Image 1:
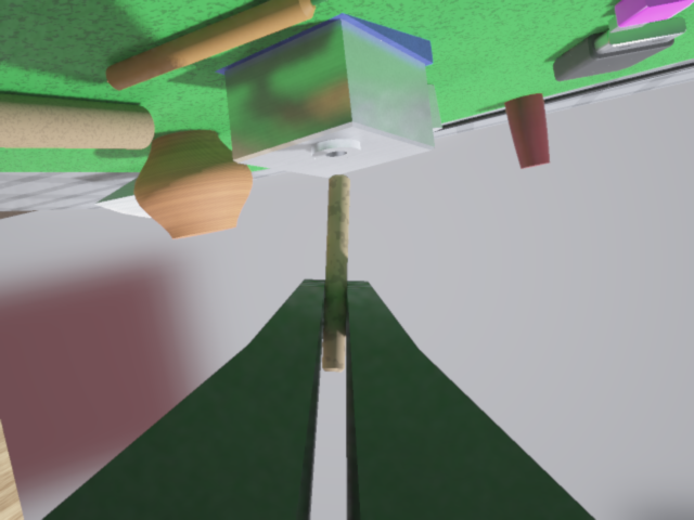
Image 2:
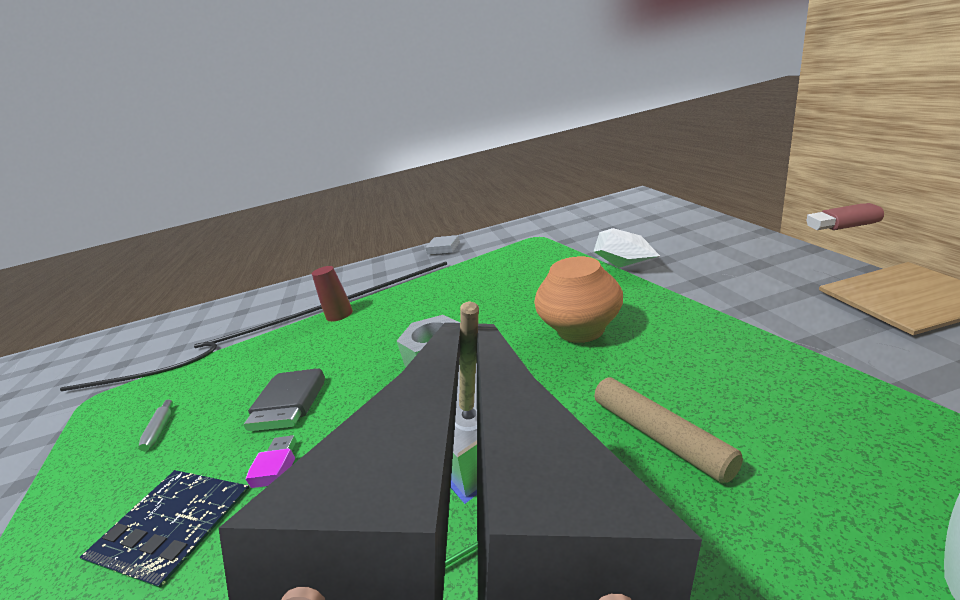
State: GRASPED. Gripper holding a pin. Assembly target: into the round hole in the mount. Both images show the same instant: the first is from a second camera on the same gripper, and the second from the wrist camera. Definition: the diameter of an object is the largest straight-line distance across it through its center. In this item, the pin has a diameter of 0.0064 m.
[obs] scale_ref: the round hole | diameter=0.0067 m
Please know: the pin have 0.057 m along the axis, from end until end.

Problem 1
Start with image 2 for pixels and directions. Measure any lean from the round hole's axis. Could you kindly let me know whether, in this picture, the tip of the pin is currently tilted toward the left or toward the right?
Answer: The tip is tilted toward the left.

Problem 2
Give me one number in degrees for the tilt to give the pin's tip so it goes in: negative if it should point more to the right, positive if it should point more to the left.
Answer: -7°

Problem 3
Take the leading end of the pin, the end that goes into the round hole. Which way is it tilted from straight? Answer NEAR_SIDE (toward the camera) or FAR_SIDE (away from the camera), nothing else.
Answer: FAR_SIDE

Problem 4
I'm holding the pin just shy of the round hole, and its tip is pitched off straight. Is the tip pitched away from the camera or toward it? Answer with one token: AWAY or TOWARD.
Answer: AWAY

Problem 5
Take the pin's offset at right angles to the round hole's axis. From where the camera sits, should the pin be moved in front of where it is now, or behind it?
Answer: behind

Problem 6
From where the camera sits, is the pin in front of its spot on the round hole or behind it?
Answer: in front
